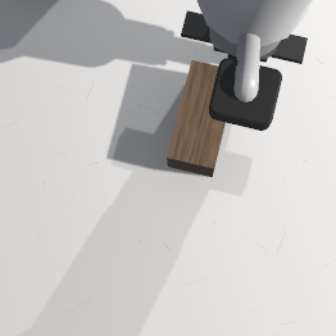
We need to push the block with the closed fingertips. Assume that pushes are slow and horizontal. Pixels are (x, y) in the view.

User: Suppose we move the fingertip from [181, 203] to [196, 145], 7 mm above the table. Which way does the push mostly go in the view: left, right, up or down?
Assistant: up

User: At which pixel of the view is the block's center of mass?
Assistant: [202, 119]

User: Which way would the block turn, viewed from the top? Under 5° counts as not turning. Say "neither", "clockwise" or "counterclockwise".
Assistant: neither
